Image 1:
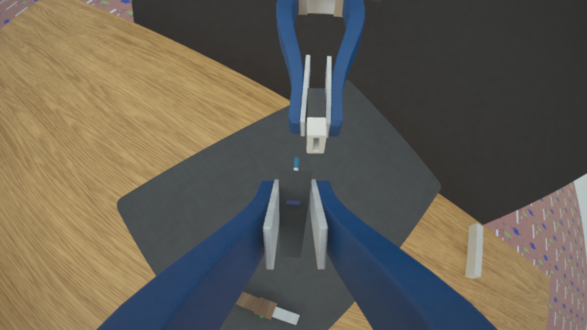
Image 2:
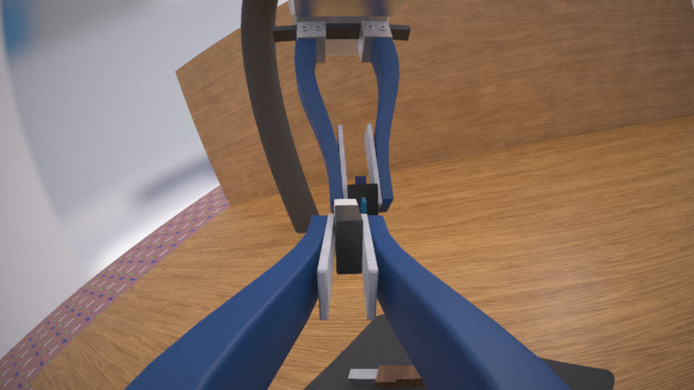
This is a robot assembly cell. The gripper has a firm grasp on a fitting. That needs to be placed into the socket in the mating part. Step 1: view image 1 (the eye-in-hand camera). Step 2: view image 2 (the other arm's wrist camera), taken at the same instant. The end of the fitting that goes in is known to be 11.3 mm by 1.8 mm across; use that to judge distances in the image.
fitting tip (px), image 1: [296, 160]
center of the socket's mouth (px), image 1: [316, 144]
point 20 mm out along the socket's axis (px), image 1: [316, 190]
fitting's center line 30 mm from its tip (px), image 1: [292, 234]
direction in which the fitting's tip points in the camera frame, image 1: [0.06, -0.95, 0.30]
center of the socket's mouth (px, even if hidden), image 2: [345, 221]
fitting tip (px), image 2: [364, 214]
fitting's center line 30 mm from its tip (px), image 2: [359, 201]
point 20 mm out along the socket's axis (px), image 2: [342, 206]
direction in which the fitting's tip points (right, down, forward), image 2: [0.02, 0.14, -0.99]
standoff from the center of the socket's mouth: 8 mm
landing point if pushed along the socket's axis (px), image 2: [366, 220]
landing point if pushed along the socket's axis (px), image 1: [297, 144]
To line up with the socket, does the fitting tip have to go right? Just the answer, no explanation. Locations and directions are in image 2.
no
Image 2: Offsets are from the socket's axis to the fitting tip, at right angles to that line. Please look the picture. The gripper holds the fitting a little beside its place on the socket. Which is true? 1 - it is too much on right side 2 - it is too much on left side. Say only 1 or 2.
1
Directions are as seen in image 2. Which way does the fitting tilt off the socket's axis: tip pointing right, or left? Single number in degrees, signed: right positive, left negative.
-1
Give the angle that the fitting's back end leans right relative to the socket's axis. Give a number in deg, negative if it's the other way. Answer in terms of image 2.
+1
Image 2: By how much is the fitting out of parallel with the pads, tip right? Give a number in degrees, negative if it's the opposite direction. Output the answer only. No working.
-4
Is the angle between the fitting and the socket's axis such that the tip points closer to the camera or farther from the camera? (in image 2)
closer
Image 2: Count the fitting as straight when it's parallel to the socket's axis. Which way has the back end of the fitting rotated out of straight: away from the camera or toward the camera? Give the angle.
Away from the camera, 6°
